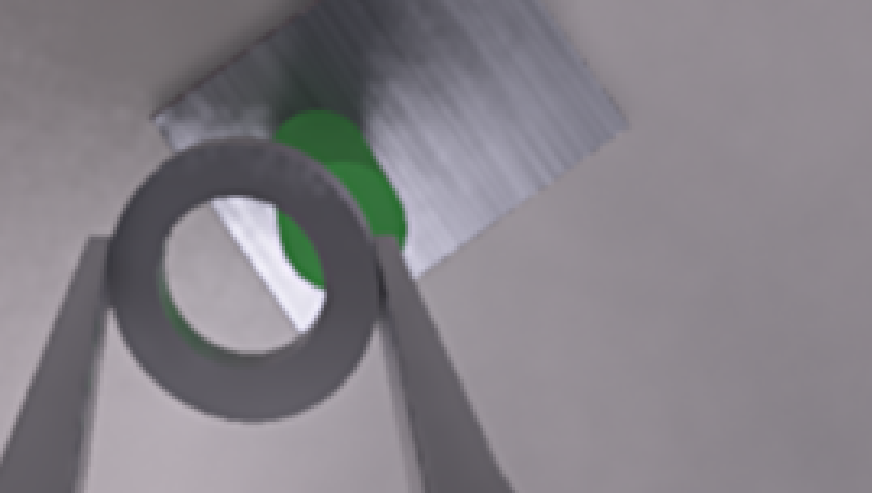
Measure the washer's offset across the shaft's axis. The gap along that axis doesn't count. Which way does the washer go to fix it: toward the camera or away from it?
Away from the camera, 8.6 mm.
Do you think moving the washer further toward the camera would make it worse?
Yes
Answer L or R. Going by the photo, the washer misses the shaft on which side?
L
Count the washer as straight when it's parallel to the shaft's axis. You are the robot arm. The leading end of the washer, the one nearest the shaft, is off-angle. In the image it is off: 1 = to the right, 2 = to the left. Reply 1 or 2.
1
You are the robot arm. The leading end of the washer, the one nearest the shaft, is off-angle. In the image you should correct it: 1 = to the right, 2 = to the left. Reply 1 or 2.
2
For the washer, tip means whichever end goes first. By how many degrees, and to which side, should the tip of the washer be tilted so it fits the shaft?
10.6° to the left
